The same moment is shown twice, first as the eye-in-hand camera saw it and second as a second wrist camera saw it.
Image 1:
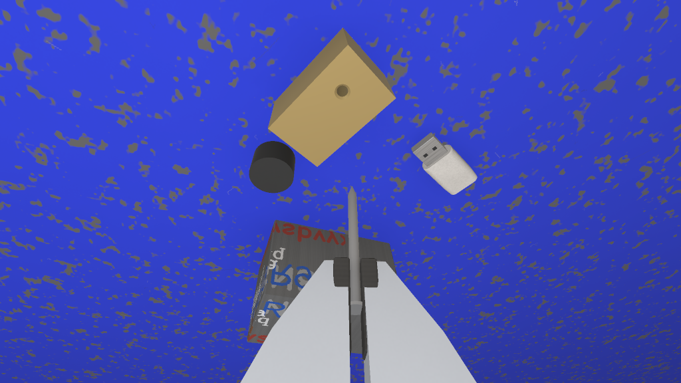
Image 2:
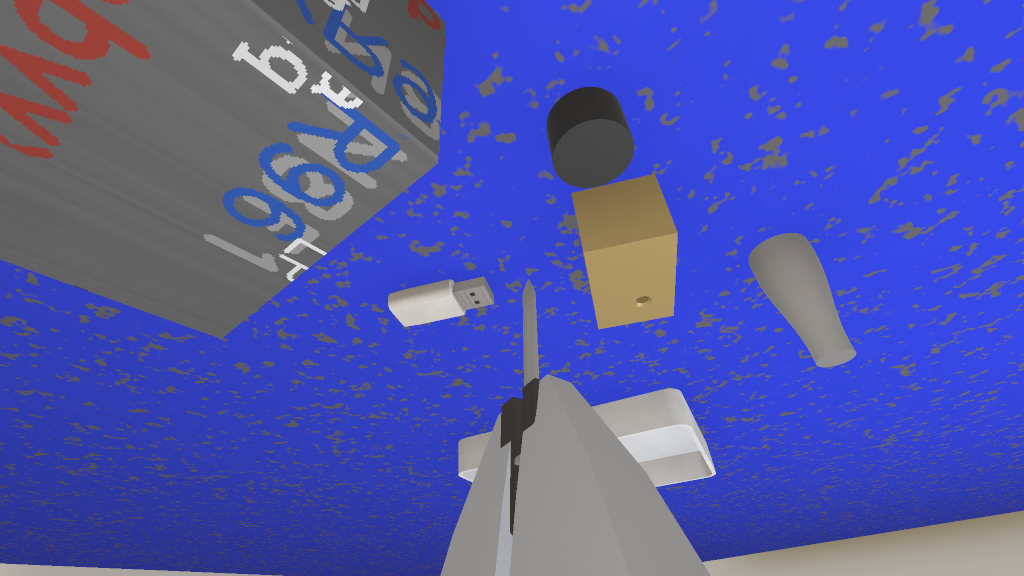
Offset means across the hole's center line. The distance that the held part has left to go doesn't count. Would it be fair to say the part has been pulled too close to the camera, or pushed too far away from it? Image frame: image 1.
pushed
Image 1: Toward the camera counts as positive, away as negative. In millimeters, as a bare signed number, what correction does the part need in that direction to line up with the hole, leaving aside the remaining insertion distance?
40.4
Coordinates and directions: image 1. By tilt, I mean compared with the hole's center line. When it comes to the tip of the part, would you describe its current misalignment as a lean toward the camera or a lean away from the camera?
Toward
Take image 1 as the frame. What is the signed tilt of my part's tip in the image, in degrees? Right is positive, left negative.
5°
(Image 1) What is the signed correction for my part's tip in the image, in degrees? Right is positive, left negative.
-5°
